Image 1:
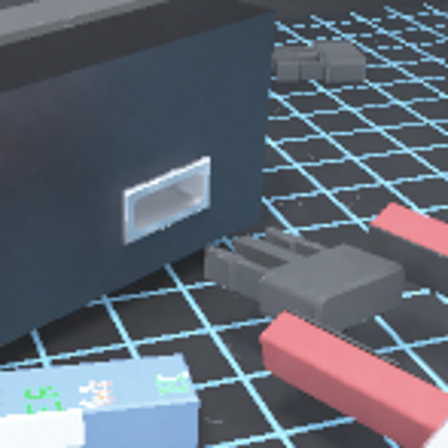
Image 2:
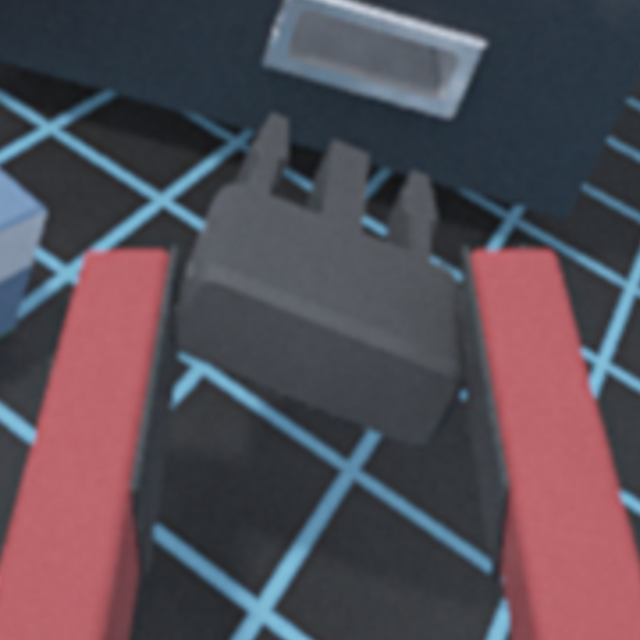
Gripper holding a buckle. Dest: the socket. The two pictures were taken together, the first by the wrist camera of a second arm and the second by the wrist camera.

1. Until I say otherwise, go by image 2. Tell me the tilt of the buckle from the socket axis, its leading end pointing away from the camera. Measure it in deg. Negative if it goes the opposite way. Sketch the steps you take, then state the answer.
Leading end at [339, 169]
30 mm back along its center line: [320, 318]
If it were straight, that would be at [337, 350]
The difference has a component of 30.4 px towards the camera
At about 7.84 px/mm, that's 30.4 / 7.84 = 3.9 mm
Its back end leans asin(3.9 / 30) = 7° that way, so its leading end points away from the camera
Answer: 7

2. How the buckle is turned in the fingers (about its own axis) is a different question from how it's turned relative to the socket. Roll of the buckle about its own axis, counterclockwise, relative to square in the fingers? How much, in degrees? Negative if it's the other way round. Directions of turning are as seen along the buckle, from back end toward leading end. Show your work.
Across its leading end, its midline runs from [260, 137] to [417, 201]
Square in the fingers, that would run from [255, 166] to [424, 173]
So it's rolled about 22° clockwise
Answer: -22

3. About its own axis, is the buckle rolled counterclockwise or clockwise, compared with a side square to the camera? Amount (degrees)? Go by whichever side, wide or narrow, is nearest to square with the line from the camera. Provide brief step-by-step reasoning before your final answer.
Across its leading end, its midline runs from [260, 137] to [417, 201]
Square to the camera, that would run from [255, 158] to [424, 181]
So it's rolled about 16° clockwise
Answer: 16 degrees clockwise

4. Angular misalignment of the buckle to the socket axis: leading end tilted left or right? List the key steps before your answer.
Leading end at [339, 169]
30 mm back along its center line: [320, 318]
If it were straight, that would be at [337, 350]
The difference has a component of 16.1 px left
At about 10.14 px/mm, that's 16.1 / 10.14 = 1.6 mm
Its back end leans asin(1.6 / 30) = 3° that way, so its leading end points right
Answer: right

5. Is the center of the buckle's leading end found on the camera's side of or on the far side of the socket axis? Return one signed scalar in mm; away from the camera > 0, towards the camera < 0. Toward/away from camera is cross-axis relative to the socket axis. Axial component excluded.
0.8

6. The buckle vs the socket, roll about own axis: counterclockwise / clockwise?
clockwise
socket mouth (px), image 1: [170, 200]
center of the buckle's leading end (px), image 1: [238, 252]
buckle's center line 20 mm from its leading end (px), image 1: [302, 278]
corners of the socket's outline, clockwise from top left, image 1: [134, 200], [204, 170], [203, 201], [134, 232]
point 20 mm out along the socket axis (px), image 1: [229, 227]
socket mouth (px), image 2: [373, 55]
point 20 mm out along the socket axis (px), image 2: [376, 133]
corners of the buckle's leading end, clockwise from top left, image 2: [271, 112], [429, 177], [405, 226], [249, 162]
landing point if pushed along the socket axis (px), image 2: [340, 60]
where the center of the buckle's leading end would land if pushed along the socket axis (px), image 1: [157, 214]

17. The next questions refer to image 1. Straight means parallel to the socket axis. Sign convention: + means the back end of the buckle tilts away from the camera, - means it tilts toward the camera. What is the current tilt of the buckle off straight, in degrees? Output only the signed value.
-8

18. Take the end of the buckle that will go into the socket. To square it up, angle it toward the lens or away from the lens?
Toward the lens

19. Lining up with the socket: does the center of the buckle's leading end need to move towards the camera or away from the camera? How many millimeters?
2.2 mm away
